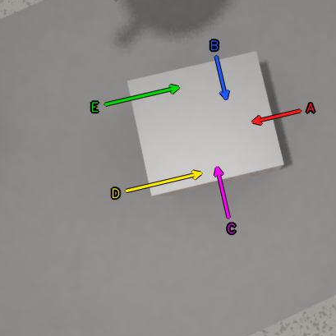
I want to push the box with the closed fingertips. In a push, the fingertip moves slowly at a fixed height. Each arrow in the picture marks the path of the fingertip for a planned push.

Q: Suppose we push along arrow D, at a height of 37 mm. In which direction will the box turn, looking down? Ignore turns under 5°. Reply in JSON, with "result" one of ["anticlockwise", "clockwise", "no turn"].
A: {"result": "anticlockwise"}
